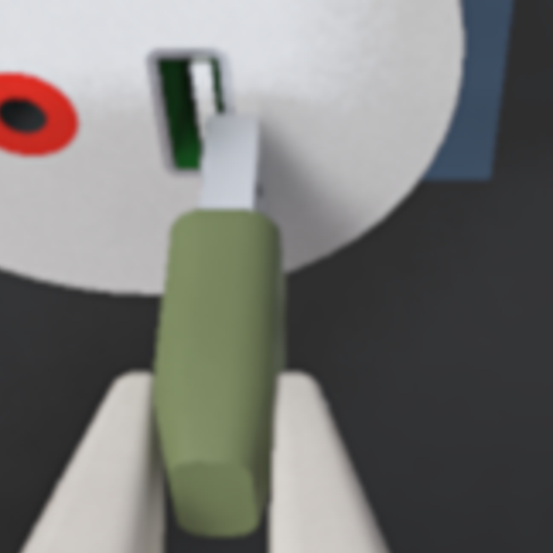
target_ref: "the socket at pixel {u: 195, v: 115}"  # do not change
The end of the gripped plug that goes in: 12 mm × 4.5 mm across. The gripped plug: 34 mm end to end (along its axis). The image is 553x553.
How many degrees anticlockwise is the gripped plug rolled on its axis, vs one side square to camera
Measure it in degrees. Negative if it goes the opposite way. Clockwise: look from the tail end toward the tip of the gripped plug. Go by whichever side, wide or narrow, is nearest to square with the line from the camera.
7.2
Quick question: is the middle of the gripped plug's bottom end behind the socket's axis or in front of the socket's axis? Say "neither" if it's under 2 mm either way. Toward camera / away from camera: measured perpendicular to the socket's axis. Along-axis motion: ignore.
Behind
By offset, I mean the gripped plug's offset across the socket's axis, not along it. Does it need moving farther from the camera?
No.
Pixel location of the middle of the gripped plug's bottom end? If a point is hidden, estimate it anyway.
[238, 164]
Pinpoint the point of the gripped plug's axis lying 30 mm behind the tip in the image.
[217, 450]
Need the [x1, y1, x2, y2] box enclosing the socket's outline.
[154, 55, 232, 170]
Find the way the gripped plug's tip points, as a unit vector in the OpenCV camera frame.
[0.01, -0.86, 0.52]
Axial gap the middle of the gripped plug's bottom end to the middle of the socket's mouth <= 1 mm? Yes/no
Yes
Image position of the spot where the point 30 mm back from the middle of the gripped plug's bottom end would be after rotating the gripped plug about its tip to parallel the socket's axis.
[220, 455]
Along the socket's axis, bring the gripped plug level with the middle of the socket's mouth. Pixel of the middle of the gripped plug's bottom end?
[238, 162]
